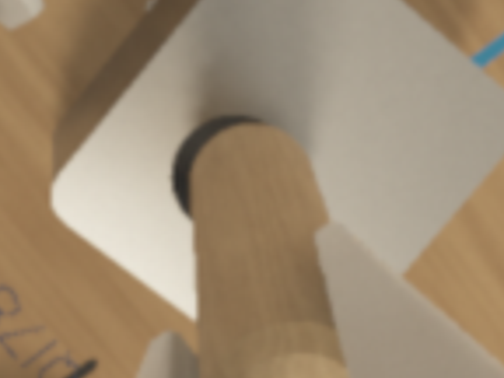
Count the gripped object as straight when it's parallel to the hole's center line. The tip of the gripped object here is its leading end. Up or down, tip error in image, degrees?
Up 3°
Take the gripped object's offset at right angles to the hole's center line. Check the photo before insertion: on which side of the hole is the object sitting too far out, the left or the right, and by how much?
The right, 2 mm
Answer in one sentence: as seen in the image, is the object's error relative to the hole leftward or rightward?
Its error is rightward.
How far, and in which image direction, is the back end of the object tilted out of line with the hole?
4° to the left
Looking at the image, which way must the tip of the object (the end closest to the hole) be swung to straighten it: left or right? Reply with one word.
left
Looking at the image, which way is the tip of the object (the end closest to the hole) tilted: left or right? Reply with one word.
right
